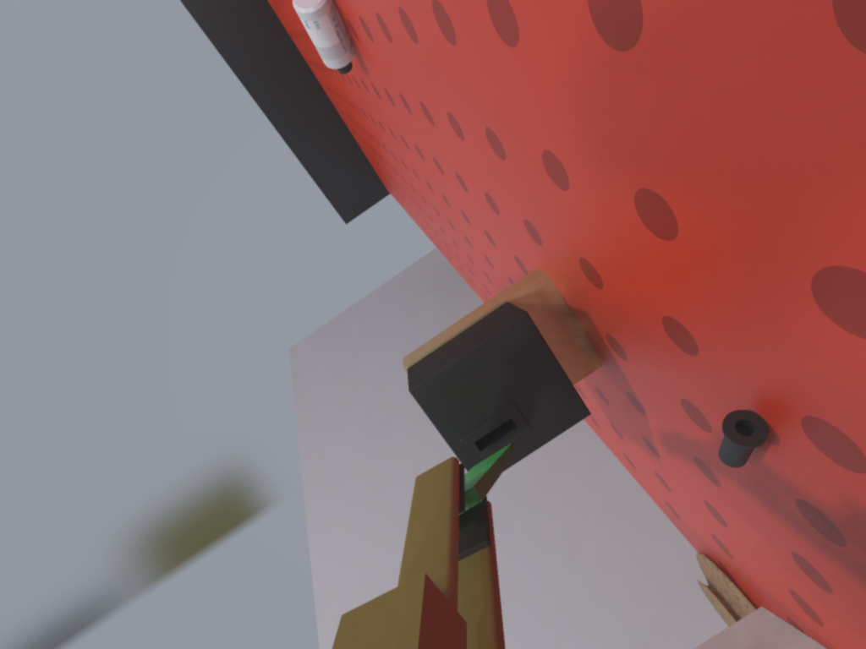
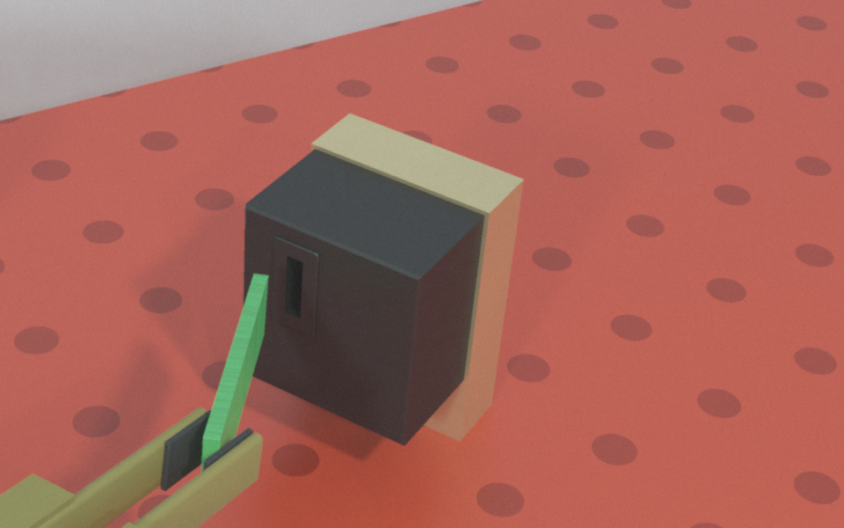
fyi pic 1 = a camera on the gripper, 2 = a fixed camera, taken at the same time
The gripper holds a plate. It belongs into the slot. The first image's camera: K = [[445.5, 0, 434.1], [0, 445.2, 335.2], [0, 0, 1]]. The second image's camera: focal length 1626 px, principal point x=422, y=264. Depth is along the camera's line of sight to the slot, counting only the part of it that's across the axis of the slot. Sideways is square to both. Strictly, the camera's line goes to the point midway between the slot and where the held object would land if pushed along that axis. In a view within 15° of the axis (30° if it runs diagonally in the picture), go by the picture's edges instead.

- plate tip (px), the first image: x=495, y=458
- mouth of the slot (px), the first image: x=495, y=434
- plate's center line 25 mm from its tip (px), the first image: x=486, y=468
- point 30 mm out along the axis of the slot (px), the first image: x=509, y=461
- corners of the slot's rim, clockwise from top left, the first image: x=473, y=442, x=511, y=417, x=517, y=427, x=480, y=451
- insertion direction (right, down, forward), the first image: [-0.08, -0.20, 0.98]
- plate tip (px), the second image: x=259, y=304
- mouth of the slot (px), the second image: x=293, y=287
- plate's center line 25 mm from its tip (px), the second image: x=247, y=344
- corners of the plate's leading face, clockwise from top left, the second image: x=253, y=273, x=268, y=275, x=264, y=334, x=249, y=332
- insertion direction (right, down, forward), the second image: [0.50, -0.48, 0.72]
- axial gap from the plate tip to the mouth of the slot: 20.0 mm
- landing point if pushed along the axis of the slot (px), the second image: x=293, y=274
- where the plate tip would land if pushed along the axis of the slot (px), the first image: x=487, y=441

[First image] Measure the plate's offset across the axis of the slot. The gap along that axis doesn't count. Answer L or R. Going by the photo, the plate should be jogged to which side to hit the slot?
R

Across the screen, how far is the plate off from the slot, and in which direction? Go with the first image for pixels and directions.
5.5 mm to the left

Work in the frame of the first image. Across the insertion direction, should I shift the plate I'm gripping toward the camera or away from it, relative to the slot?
I should shift it toward the camera.

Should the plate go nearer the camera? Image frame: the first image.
Yes

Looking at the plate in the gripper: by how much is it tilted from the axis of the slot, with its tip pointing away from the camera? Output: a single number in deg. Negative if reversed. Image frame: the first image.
+25

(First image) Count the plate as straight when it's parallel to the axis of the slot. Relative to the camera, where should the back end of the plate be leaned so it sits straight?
Away from the camera

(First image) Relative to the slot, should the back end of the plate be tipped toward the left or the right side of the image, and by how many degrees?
Toward the right side, 11 degrees

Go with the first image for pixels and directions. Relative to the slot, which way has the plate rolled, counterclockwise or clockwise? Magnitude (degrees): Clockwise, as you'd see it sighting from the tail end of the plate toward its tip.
1° counterclockwise
